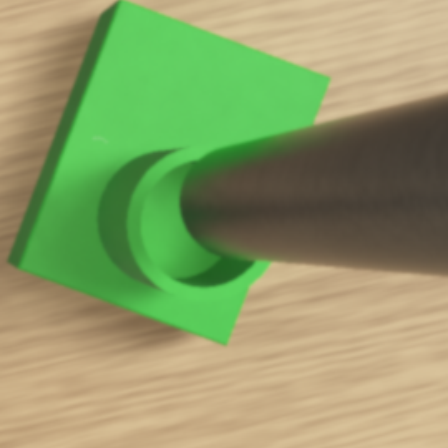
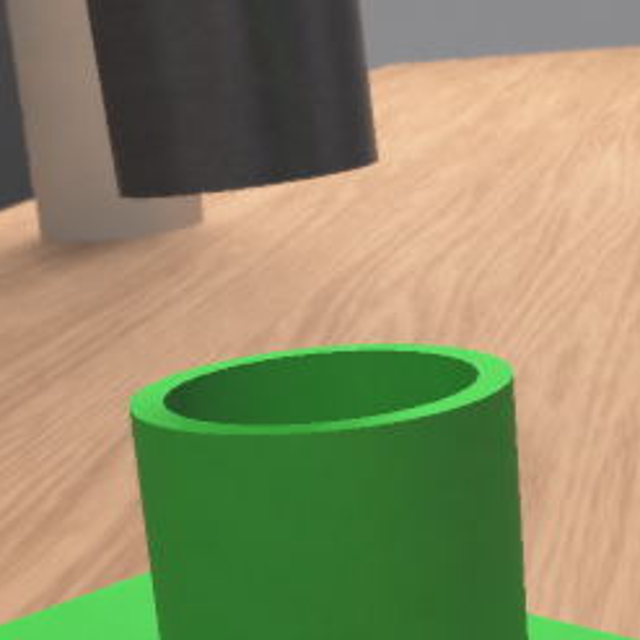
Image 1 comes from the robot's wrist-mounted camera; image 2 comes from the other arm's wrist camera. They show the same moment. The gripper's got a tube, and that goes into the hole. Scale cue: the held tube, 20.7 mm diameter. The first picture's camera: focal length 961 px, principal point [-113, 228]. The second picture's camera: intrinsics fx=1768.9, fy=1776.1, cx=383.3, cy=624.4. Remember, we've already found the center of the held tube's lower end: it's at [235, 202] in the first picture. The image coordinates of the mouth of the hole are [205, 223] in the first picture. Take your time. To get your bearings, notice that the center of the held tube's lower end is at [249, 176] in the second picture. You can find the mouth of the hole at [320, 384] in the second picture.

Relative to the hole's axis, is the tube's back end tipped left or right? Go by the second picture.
left

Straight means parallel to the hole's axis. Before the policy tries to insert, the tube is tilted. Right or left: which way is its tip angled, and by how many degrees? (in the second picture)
Right, 3 degrees

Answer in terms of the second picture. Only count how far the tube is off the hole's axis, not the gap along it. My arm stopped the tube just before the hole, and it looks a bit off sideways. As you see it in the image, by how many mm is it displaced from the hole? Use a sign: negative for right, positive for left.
+4 mm

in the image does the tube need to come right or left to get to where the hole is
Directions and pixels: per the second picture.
right

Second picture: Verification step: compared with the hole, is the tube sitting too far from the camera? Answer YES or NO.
YES

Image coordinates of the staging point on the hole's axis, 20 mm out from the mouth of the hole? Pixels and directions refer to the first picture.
[242, 228]

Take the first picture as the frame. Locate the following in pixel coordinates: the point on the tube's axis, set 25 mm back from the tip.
[294, 197]

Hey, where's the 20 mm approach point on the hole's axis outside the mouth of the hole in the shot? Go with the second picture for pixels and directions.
[297, 129]

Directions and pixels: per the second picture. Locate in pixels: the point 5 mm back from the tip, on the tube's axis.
[239, 111]

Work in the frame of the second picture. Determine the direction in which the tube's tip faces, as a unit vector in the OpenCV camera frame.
[0.12, 0.94, 0.33]

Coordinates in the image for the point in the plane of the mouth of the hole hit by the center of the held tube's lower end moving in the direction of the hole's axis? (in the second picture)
[270, 383]

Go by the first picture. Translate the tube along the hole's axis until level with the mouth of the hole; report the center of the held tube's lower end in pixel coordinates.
[205, 200]
